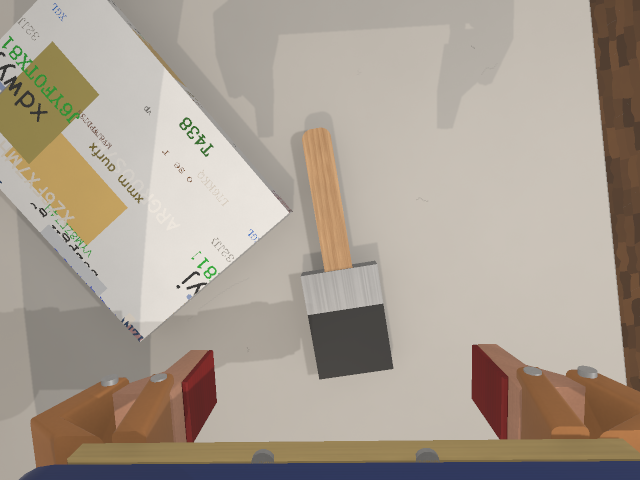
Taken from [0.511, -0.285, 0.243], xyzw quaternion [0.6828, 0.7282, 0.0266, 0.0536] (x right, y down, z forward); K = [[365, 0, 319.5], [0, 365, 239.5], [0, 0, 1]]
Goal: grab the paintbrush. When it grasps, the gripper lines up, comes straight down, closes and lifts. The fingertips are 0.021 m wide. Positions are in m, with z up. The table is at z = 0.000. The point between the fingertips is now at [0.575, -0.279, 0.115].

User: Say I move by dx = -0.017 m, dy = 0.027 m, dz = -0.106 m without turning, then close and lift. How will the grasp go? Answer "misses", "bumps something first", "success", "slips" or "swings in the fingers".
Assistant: bumps something first

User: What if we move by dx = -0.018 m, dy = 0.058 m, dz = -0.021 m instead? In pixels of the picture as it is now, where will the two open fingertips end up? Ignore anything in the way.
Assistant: [368, 322] and [599, 316]

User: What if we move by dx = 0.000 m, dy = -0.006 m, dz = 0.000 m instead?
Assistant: [199, 374] and [454, 370]
